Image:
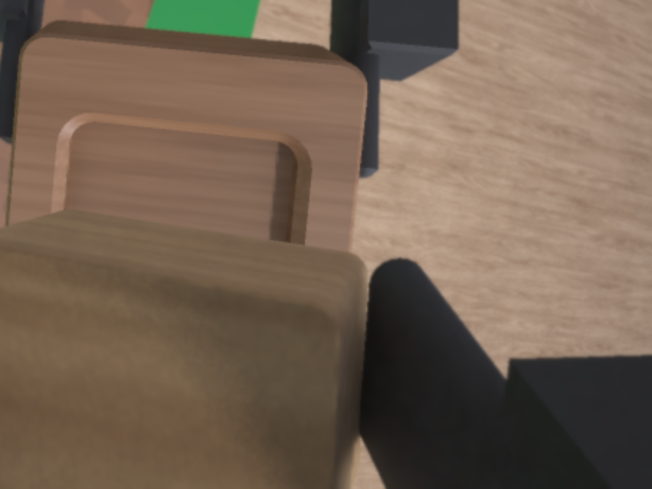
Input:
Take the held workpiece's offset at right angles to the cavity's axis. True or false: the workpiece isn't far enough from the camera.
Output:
True
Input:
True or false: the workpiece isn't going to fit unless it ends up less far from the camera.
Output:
False
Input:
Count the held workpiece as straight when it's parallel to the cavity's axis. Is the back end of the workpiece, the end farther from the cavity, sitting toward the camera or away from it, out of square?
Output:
Toward the camera
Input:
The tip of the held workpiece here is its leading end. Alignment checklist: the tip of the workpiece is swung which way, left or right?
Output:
right
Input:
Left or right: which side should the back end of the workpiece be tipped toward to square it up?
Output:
Right
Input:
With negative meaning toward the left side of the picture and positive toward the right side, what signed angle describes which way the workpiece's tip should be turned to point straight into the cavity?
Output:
-17°
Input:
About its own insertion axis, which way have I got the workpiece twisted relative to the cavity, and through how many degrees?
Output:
Counterclockwise, through 2 degrees.
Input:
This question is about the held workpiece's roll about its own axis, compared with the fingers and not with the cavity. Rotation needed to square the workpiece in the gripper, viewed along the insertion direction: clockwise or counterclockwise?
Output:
Counterclockwise
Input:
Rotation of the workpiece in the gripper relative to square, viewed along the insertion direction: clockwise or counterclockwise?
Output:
Clockwise
